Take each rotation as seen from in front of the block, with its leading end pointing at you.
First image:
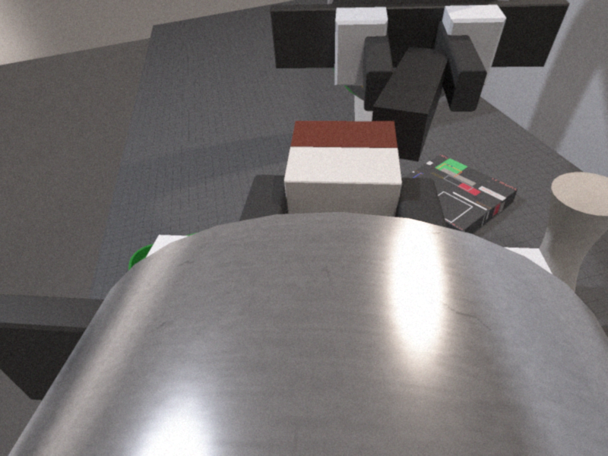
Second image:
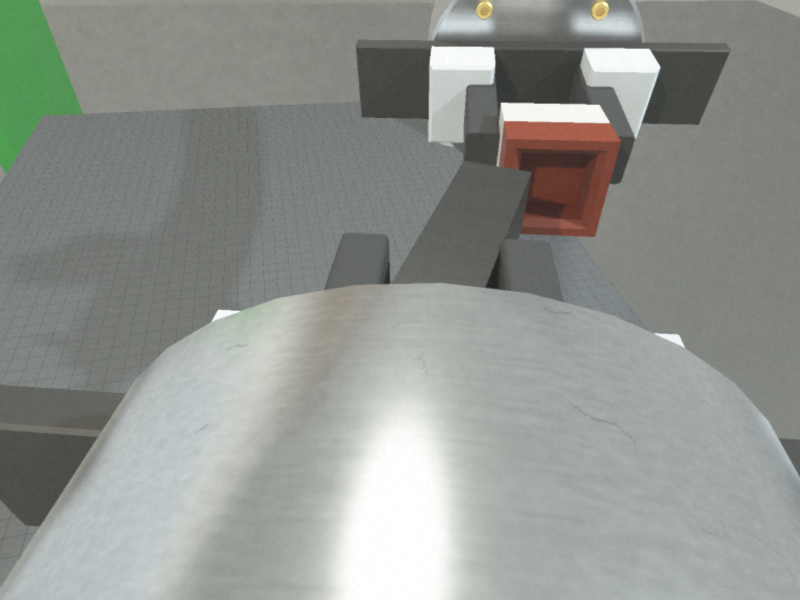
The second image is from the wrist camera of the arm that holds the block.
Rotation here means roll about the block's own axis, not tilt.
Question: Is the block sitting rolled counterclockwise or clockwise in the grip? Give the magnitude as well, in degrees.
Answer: clockwise, 1°
